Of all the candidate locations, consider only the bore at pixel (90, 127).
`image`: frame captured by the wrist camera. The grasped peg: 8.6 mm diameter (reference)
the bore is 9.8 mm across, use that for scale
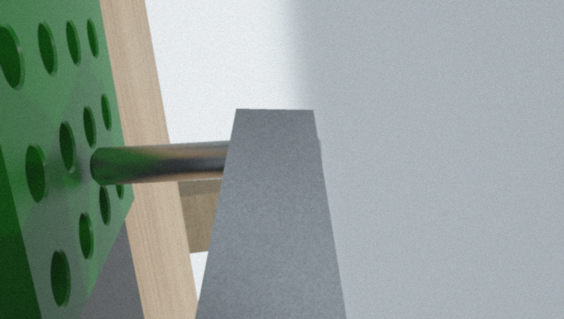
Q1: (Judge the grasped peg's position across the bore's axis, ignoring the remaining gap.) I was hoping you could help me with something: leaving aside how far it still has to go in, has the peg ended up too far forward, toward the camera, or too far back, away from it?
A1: forward

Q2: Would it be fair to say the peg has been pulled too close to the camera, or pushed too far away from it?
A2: pulled

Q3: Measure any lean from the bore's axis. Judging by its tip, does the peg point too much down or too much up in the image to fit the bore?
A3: up

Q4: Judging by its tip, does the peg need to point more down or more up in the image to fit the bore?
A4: down

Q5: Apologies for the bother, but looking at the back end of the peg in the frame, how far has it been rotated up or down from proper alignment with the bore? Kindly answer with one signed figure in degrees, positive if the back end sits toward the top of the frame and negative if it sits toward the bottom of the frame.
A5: -3°

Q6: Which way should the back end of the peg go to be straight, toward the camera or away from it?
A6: Away from the camera, by 7°.

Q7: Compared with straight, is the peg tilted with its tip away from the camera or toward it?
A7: It's tilted with its tip away from the camera.

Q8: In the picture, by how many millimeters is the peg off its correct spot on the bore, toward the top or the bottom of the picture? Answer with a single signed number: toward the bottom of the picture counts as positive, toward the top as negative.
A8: +9 mm
